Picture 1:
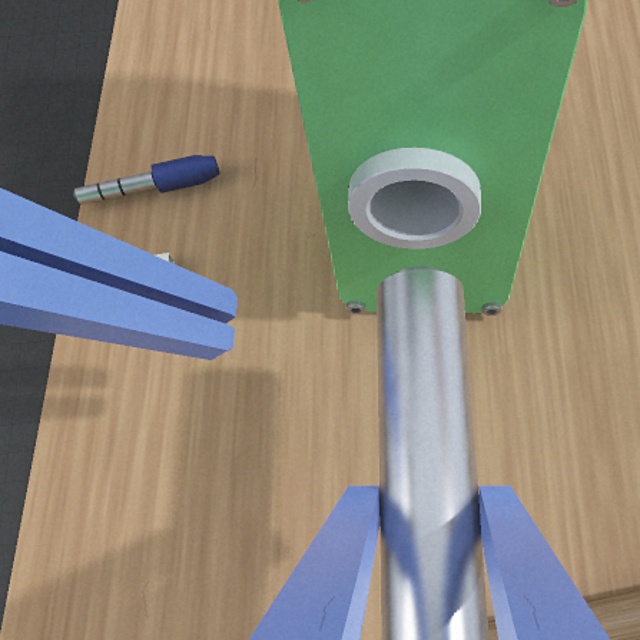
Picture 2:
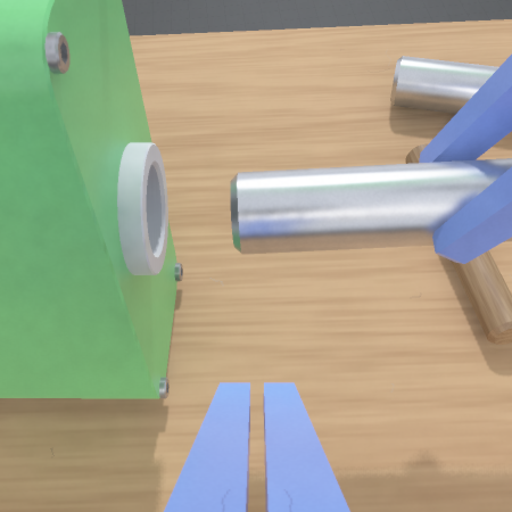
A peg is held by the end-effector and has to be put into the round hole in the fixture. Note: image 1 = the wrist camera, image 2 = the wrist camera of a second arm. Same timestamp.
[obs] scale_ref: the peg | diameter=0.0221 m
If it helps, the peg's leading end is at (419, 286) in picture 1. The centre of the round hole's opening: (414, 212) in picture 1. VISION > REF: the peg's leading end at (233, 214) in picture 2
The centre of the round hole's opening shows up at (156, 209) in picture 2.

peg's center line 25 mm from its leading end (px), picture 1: (423, 375)
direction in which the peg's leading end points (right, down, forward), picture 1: [-0.04, -0.92, 0.39]
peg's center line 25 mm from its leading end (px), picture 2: (325, 209)
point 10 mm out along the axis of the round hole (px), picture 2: (194, 209)
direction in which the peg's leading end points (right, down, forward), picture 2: [-1.00, 0.05, 0.03]
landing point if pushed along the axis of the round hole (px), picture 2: (159, 214)
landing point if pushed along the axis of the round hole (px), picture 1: (420, 220)
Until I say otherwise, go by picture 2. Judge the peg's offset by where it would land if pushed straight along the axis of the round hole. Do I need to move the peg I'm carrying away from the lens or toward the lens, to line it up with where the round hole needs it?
I need to move it toward the lens.
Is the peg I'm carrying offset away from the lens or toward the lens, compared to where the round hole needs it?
It's offset away from the lens.
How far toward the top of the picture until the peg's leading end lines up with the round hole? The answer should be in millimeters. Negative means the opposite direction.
+1.3
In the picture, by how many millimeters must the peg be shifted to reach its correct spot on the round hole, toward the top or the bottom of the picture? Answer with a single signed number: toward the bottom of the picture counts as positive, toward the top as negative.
-1.3 mm
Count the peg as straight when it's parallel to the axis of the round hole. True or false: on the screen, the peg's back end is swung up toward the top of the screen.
True
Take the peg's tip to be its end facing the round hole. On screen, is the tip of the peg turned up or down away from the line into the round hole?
down
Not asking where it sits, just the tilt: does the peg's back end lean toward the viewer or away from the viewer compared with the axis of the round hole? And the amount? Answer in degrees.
away, 1°
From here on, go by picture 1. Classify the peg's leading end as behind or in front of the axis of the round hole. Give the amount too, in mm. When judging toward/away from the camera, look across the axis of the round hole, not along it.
behind, 3.5 mm
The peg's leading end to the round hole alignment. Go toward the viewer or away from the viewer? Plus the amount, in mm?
toward, 3.5 mm
